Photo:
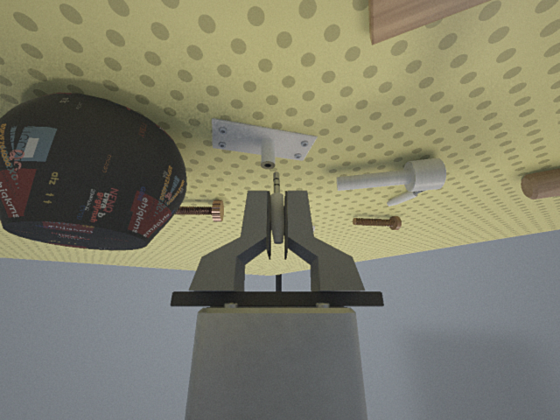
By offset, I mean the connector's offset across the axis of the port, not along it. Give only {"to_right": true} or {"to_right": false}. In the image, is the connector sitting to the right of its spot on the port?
{"to_right": true}
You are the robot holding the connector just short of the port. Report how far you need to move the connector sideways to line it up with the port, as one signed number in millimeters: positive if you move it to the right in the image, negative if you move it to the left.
-4.4 mm
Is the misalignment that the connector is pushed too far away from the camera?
Yes
